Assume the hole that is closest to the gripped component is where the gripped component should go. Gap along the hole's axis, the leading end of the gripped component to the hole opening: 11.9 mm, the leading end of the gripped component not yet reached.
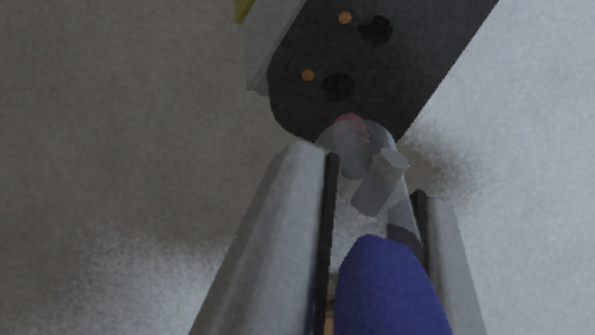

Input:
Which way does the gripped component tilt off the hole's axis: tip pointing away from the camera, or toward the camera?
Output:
away
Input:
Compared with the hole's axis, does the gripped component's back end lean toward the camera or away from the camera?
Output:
toward
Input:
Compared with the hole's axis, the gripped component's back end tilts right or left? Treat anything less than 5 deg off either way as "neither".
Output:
neither
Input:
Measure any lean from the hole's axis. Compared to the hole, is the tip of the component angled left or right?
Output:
Right.
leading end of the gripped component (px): (349, 126)
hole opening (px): (337, 87)
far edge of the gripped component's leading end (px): (352, 140)
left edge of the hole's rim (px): (320, 91)
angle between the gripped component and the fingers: 23.1 deg
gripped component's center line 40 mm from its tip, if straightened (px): (399, 317)
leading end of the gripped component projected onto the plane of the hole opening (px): (339, 86)
